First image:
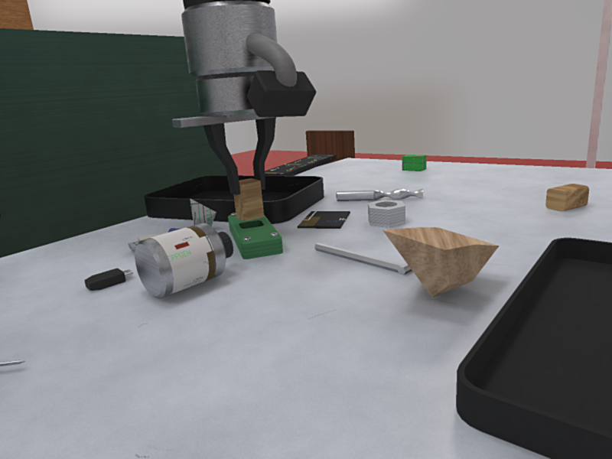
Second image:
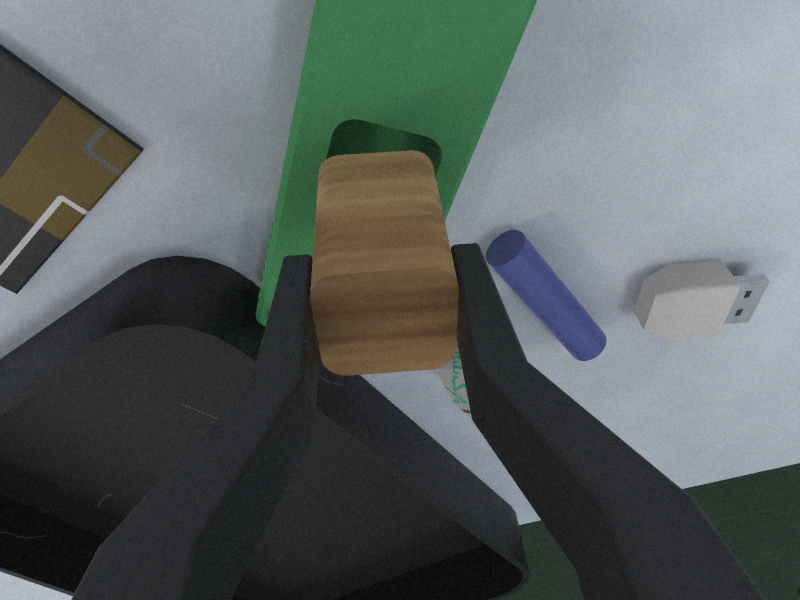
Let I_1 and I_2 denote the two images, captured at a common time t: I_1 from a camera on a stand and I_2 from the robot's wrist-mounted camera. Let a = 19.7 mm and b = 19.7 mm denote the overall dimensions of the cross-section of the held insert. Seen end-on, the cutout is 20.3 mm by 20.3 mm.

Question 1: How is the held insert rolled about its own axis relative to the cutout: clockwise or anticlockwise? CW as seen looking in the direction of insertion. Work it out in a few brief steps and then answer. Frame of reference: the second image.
Across its tip, its midline runs from (322, 206) to (433, 199)
Matched to the cutout, that would run from (323, 190) to (430, 214)
So it's rolled about 19° anticlockwise
=> anticlockwise
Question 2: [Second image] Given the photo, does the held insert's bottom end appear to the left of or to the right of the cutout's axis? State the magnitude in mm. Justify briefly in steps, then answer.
Tip at (378, 202), cutout at (378, 178)
Gap along the axis ≈ 6.6 mm
Pushed straight in, it lands at (376, 183)
Its miss has a component of 2.1 px to the left
Scale that way ≈ 5.38 px/mm
Offset = 2.1 / 5.38 = 0.4 mm
=> left, 0.4 mm
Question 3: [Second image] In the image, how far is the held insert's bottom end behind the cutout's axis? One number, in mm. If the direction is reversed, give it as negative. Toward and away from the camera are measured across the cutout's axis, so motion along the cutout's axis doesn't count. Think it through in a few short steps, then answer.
The second image: tip at (378, 202), cutout at (378, 178)
The first image: tip at (250, 216), cutout at (251, 224)
Let g be the gap along the axis, d the offset away from the second image's camera, and s the offset to the right in the second image
s ≈ -0.4 mm
In the second image it looks 4.3 mm out along the axis: 0.51 g + 0.86 d = 4.3
In the first image it looks 6.7 mm out along the axis: 0.96 g + 0.24 d - 0.12 s = 6.7
Solving: g = 6.7 mm, d = 1.0 mm
=> +1.0
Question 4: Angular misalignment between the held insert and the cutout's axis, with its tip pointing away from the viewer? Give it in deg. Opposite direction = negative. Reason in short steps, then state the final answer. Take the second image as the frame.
If it were straight, the held insert would be seen about 33° from end-on
It's seen about 33° from end-on
Its back end leans 33 - 33 = 0°
=> 0
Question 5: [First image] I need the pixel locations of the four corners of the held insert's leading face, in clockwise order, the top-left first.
(235, 217), (254, 212), (265, 216), (245, 221)
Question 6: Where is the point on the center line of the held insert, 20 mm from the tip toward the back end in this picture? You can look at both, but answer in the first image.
(247, 194)
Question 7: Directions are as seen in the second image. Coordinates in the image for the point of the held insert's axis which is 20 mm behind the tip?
(383, 274)
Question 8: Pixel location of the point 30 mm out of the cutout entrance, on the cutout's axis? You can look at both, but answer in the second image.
(386, 282)
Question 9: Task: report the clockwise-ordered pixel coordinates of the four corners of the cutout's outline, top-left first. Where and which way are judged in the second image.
(337, 113), (448, 142), (413, 232), (313, 211)
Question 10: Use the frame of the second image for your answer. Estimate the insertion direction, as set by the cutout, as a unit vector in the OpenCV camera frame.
[-0.07, -0.67, 0.74]
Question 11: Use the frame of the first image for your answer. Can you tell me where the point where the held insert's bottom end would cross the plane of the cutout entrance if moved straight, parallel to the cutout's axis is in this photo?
(251, 224)
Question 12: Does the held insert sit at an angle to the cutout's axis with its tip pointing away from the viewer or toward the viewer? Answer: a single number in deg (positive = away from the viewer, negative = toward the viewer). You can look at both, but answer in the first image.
0
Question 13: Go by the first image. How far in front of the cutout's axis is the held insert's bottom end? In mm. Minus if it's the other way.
-1.2
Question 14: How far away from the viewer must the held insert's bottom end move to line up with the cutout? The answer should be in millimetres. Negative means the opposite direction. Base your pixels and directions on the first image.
-1.2
